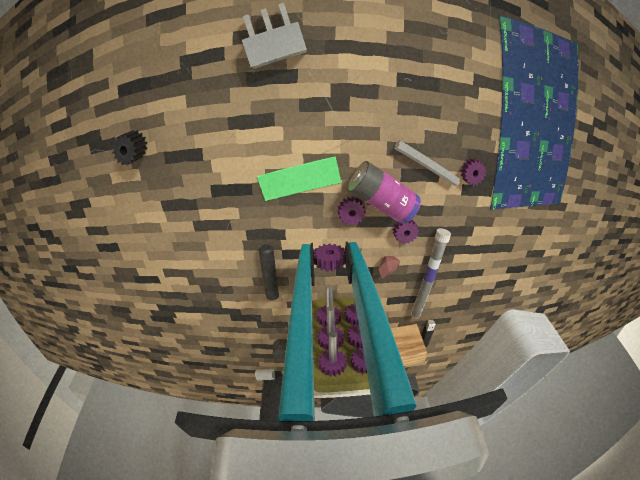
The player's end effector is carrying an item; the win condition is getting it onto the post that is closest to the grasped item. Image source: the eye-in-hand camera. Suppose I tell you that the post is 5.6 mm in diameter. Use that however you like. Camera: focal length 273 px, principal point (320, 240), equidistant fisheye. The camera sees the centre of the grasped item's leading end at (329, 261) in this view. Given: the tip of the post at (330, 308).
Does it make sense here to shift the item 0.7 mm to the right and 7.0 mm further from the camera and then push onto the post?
Not yet. That move goes the wrong way. Move the item 0.7 mm to the right and 7.0 mm nearer to the camera. Then guide it straight on.
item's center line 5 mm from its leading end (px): (329, 255)
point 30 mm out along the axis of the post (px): (330, 277)
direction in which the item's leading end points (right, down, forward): [0.02, 0.85, 0.53]
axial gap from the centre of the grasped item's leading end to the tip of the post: 37.8 mm
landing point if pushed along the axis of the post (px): (329, 301)
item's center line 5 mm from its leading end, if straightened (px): (329, 255)
